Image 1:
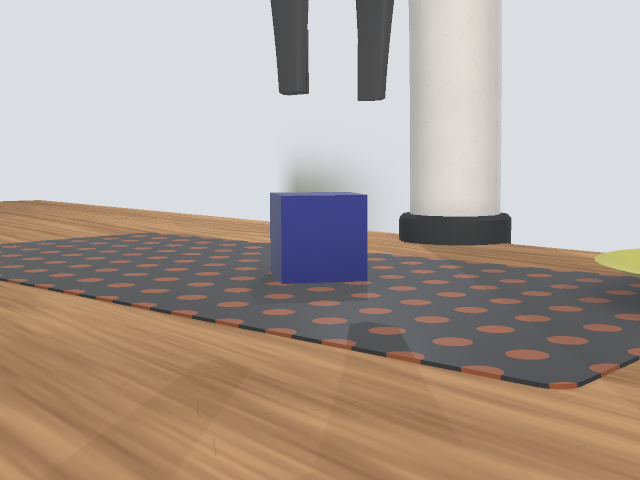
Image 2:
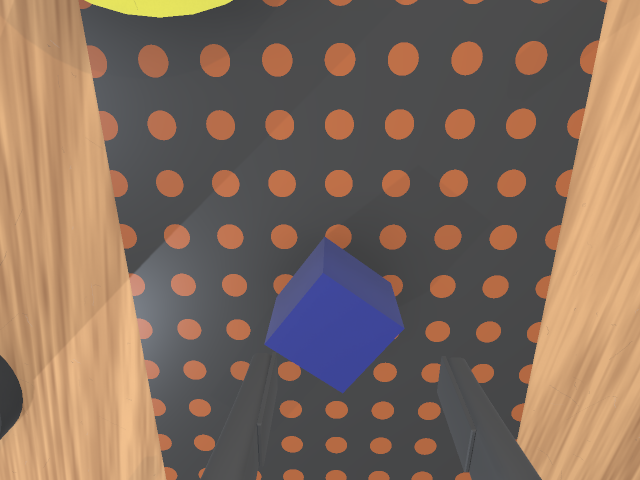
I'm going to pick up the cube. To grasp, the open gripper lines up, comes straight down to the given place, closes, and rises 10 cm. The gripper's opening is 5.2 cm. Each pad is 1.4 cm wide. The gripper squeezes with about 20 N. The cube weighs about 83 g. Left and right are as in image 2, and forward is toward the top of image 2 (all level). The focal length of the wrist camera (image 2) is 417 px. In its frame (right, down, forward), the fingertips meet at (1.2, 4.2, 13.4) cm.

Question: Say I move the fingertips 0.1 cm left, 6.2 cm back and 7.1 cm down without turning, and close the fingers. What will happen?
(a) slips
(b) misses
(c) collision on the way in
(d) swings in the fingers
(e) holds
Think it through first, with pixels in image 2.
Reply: Open fingertips: (295, 381) and (392, 383)
Their height above the table: 2.4 cm
Way in: clear.
Between the pads: nothing. They close 0.4 cm to the side of it.
Answer: b
